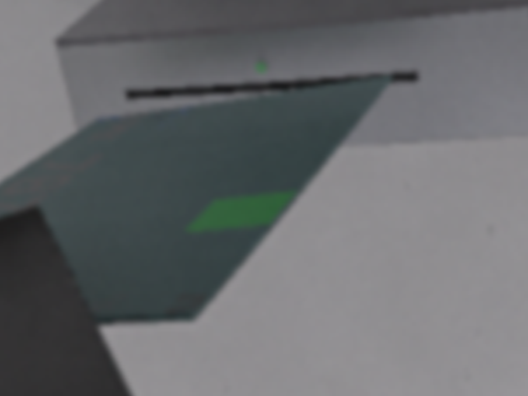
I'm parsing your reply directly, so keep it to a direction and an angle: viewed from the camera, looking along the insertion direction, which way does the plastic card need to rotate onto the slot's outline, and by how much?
clockwise 5°

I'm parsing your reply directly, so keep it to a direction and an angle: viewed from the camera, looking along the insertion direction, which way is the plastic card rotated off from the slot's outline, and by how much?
counterclockwise 5°

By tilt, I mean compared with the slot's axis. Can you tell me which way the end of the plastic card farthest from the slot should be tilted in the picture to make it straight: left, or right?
Right

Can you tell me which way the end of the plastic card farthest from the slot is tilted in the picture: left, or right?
Left

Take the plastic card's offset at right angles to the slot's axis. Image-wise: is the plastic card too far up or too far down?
Too far up

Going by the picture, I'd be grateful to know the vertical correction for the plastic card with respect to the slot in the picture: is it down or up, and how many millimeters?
Down, 1.8 mm

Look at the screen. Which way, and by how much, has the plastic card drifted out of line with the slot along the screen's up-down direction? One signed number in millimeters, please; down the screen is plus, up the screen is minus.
-1.8 mm

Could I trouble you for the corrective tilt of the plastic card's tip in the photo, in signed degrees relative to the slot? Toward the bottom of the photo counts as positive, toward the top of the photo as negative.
-8°

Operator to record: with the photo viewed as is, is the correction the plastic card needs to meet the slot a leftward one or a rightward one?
Rightward

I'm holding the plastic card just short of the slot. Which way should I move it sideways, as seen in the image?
Right.
